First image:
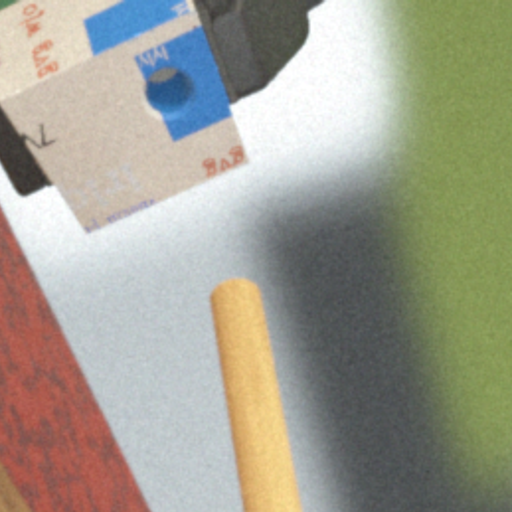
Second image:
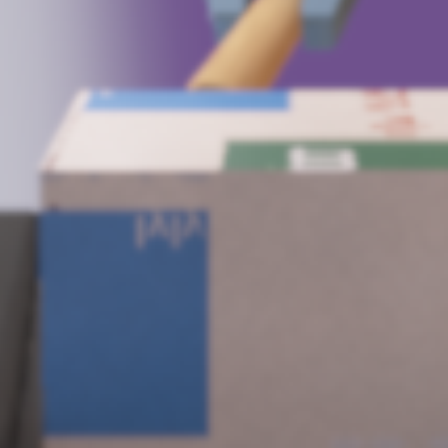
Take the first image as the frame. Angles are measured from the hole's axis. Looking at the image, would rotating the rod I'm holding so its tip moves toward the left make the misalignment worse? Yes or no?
No
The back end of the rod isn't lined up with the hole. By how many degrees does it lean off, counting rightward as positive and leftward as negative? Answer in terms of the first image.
-6°
